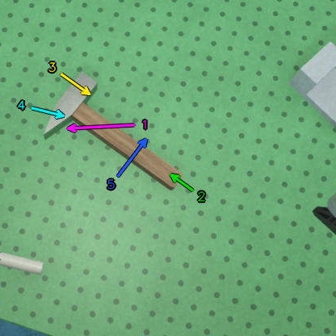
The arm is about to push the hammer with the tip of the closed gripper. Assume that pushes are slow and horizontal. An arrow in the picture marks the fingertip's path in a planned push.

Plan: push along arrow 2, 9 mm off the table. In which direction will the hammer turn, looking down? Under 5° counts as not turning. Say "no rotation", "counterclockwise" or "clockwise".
no rotation
